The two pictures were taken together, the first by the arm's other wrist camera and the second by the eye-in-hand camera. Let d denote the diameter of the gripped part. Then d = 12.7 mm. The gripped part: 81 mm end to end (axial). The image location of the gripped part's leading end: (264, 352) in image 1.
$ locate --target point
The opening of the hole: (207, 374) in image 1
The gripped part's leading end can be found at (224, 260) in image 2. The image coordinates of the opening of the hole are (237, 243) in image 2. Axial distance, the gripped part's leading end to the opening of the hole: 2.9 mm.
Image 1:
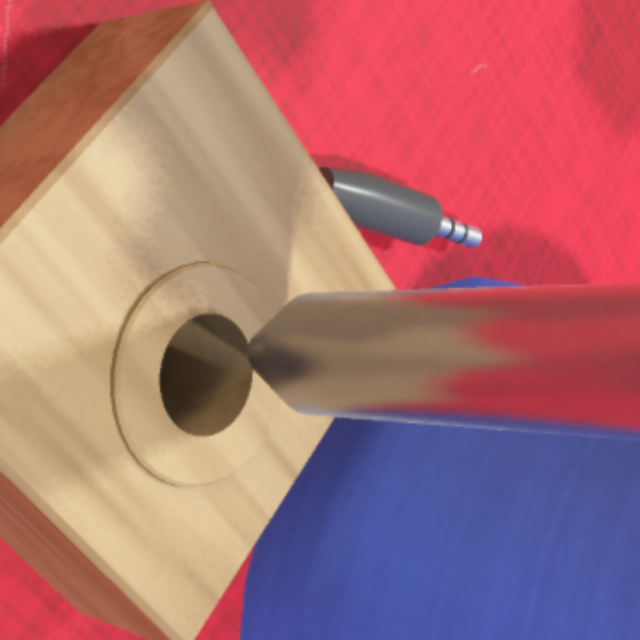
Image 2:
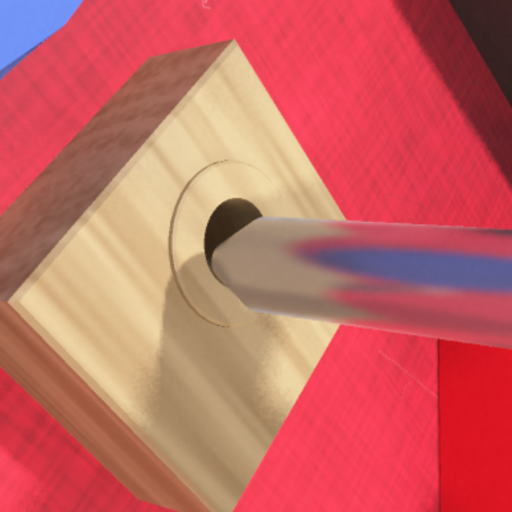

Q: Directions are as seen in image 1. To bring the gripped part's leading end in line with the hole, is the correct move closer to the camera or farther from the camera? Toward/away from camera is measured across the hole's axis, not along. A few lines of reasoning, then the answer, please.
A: Image 1: tip at (264, 352), hole at (207, 374)
Image 2: tip at (224, 260), hole at (237, 243)
Let g be the gap along the axis, d the offset away from image 1's camera, and s the offset downward in image 1
s ≈ -3.1 mm
In image 1 it looks 5.8 mm out along the axis: 0.66 g + 0.75 d + 0.01 s = 5.8
In image 2 it looks -1.9 mm out along the axis: 0.7 g - 0.7 d + 0.1 s = -1.9
Solving: g = 2.9 mm, d = 5.2 mm
Answer: Closer

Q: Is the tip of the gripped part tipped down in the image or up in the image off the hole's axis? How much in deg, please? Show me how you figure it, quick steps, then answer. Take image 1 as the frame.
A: Tip at (264, 352)
30 mm back along its center line: (484, 357)
If it were straight, that would be at (491, 376)
The difference has a component of 17.7 px up in the image
At about 11.06 px/mm, that's 17.7 / 11.06 = 1.6 mm
Its tail end leans asin(1.6 / 30) = 3° that way, so its tip points down in the image
Answer: 3° down

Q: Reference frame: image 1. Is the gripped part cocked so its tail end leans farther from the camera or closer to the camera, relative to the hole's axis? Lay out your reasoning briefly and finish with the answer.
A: Tip at (264, 352)
30 mm back along its center line: (484, 357)
If it were straight, that would be at (491, 376)
The difference has a component of 8.0 px closer to the camera
At about 6.47 px/mm, that's 8.0 / 6.47 = 1.2 mm
Its tail end leans asin(1.2 / 30) = 2° that way, so its tip points farther from the camera
Answer: Closer
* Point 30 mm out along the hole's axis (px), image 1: (427, 403)
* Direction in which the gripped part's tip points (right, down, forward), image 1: [-0.69, 0.05, 0.72]
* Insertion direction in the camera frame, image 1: [-0.71, -0.01, 0.70]
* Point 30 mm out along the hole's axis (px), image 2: (411, 243)
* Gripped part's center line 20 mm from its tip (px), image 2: (340, 271)
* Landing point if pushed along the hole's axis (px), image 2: (209, 260)
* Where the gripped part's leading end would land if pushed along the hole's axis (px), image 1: (246, 350)

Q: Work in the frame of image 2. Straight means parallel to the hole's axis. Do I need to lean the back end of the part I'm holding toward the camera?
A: Yes.
